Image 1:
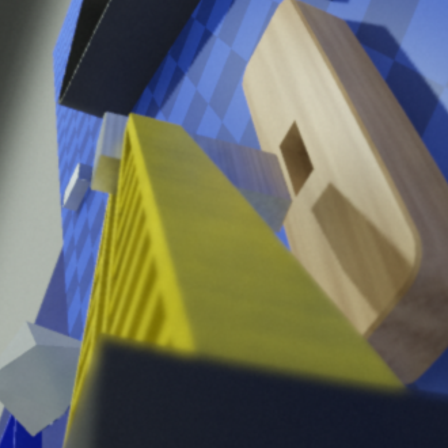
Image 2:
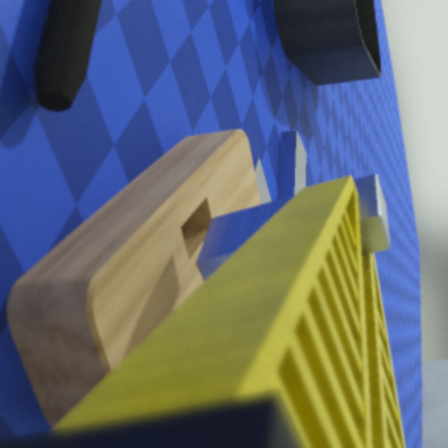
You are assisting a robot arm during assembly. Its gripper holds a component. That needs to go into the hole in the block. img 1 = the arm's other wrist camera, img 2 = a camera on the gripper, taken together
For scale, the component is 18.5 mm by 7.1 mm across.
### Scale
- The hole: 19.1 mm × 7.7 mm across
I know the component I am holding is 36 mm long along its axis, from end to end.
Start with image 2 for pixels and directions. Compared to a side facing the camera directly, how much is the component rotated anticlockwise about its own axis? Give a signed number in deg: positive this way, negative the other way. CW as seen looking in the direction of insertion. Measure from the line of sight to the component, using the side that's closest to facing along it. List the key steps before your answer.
Across its tip, its midline runs from (203, 239) to (216, 268)
Square to the camera, that would run from (205, 236) to (214, 271)
So it's rolled about 26° anticlockwise
Final answer: 26
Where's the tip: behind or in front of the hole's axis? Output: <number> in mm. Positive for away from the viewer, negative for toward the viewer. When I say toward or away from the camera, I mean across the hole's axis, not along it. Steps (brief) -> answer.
Image 2: tip at (209, 254), hole at (198, 226)
Image 1: tip at (278, 192), hole at (295, 156)
Let g be the gap along the axis, d the offset away from image 2's camera, and s the offset downward in image 2
s ≈ 5.9 mm
In image 2 it looks 1.7 mm out along the axis: 0.93 g + 0.36 d - 0.01 s = 1.7
In image 1 it looks 7.4 mm across the axis (down is positive): -0.75 d - 0.66 s = 7.4
Solving: g = 7.7 mm, d = -15.1 mm
Final answer: -15.1
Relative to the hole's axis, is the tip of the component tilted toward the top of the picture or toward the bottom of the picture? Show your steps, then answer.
Tip at (209, 254)
30 mm back along its center line: (355, 216)
If it were straight, that would be at (359, 239)
The difference has a component of 23.7 px toward the top of the picture
At about 5.27 px/mm, that's 23.7 / 5.27 = 4.5 mm
Its back end leans asin(4.5 / 30) = 9° that way, so its tip points toward the bottom of the picture
Final answer: Down
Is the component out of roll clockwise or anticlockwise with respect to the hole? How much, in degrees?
Anticlockwise, 6°
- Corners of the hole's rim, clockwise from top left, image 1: (294, 119), (314, 168), (295, 197), (278, 146)
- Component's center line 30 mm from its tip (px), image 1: (126, 155)
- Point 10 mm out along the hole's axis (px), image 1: (254, 142)
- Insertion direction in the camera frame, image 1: [0.93, 0.29, 0.23]
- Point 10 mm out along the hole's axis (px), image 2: (240, 222)
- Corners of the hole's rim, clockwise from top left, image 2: (206, 196), (213, 226), (189, 260), (180, 226)
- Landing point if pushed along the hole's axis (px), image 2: (174, 257)
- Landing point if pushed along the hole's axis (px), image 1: (312, 203)
